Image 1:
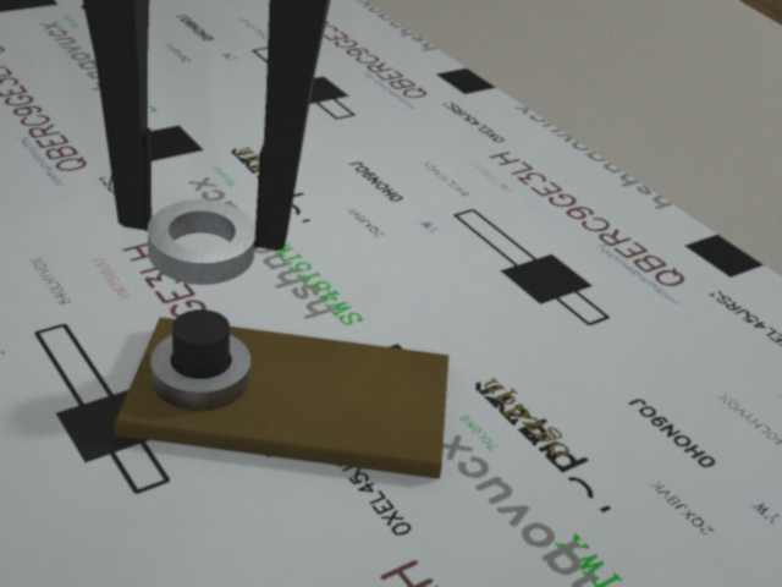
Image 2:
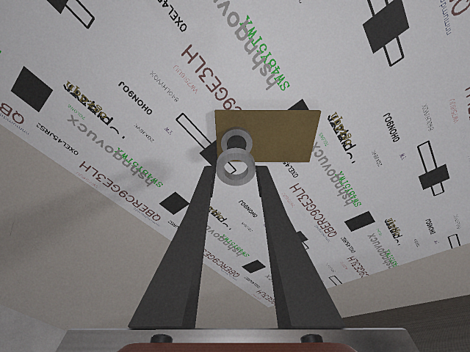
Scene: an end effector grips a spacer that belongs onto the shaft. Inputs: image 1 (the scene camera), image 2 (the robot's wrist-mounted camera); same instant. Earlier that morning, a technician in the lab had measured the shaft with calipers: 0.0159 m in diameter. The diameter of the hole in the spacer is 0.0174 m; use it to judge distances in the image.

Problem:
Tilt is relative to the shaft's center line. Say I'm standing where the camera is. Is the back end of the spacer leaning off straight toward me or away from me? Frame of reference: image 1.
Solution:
Toward
